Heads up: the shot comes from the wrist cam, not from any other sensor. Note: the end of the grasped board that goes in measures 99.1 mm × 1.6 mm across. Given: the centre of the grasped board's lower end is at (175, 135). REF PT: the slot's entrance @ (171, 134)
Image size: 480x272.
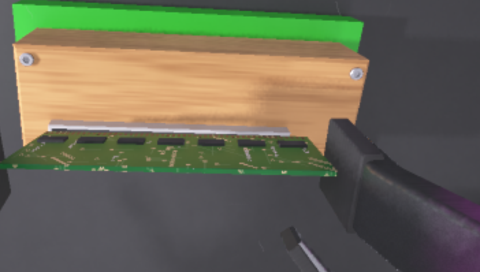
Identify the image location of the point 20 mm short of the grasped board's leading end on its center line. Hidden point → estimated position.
(170, 151)

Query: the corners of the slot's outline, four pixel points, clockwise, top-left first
(56, 128), (282, 135), (281, 139), (57, 132)

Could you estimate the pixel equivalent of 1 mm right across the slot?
2.4

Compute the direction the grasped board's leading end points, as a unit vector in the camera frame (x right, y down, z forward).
[0.04, -0.23, 0.97]

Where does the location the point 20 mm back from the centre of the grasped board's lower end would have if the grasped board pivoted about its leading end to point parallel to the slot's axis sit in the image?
(176, 160)

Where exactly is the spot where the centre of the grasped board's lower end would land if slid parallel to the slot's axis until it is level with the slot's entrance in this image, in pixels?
(174, 118)

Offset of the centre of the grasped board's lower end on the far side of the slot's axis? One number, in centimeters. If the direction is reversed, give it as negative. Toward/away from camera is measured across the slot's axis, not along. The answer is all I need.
-0.71

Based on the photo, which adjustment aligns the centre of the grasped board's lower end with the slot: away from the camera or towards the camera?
away

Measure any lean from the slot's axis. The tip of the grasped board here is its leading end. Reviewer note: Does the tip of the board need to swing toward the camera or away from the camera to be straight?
The tip needs to swing 10° toward the camera.

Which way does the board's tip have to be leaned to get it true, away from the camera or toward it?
Toward

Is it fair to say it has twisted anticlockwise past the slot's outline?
Yes

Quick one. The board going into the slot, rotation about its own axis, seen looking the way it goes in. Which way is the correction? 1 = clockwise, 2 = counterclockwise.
1
